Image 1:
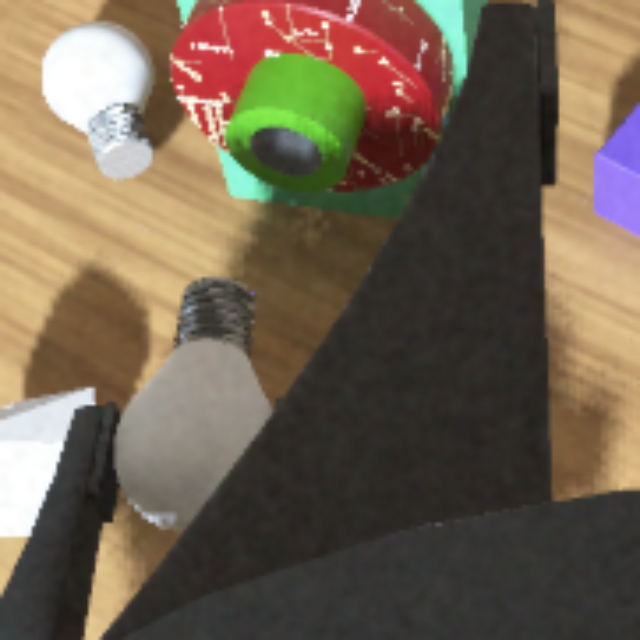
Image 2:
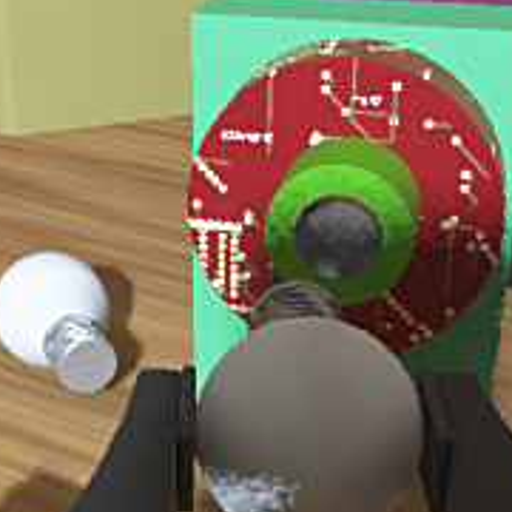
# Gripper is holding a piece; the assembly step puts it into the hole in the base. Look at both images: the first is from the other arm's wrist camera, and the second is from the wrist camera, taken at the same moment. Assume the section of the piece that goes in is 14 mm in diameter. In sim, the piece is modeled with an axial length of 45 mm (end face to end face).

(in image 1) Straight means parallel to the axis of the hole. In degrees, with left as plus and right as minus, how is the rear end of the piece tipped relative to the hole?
-11°
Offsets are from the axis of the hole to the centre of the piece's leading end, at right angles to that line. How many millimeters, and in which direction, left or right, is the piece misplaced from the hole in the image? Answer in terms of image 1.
1.8 mm, left
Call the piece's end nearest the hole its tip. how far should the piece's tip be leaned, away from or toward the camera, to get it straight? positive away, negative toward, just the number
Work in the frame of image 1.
-5°
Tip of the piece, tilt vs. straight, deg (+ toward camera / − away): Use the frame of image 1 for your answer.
-5°
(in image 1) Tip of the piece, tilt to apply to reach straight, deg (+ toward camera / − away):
5°
